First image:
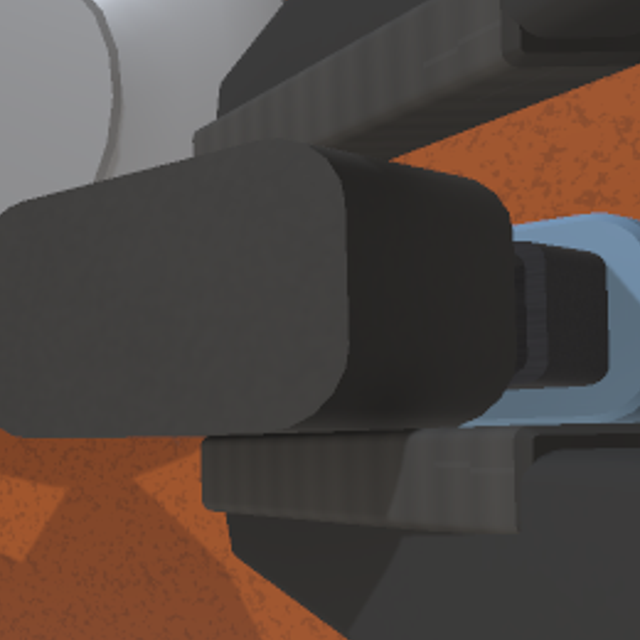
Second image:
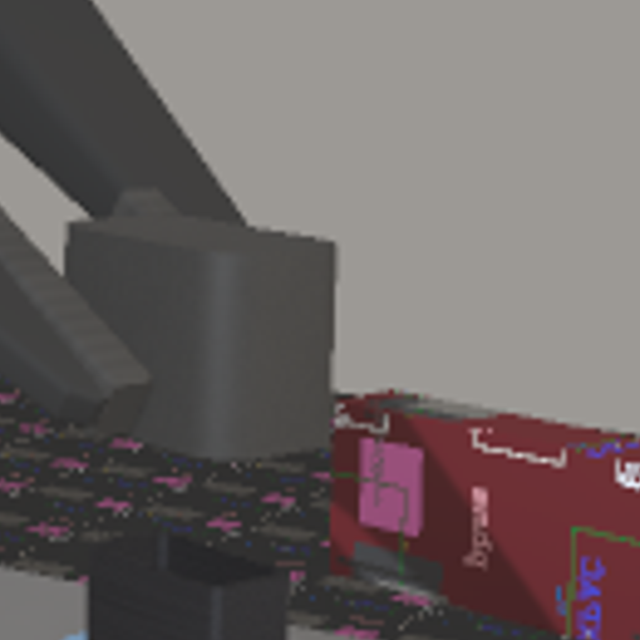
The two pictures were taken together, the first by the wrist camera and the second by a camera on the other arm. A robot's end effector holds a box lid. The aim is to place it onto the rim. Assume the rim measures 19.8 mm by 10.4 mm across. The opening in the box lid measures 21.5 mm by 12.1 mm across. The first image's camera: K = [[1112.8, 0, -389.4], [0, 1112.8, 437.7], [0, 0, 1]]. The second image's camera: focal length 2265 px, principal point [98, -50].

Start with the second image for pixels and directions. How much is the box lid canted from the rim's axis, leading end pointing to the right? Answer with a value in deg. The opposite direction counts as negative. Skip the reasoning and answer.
0

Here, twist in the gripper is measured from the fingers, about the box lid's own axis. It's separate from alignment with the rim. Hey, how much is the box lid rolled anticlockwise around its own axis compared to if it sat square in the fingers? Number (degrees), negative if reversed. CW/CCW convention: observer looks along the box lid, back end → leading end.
0

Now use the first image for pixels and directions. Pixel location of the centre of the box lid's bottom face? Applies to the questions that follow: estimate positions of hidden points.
[302, 318]

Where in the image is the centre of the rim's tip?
[393, 325]

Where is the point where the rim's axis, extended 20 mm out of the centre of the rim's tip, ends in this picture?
[241, 313]

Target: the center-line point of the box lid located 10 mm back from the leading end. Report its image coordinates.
[218, 311]

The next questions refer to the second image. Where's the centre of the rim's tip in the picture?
[187, 558]

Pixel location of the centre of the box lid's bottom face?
[192, 430]

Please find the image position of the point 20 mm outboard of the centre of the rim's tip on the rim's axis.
[194, 354]

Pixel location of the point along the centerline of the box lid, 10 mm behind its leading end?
[195, 328]

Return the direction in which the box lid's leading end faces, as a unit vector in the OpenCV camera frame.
[-0.04, 1.00, 0.00]

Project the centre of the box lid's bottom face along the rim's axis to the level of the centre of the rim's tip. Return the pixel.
[187, 558]

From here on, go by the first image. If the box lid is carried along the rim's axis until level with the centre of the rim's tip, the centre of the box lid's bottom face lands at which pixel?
[393, 325]
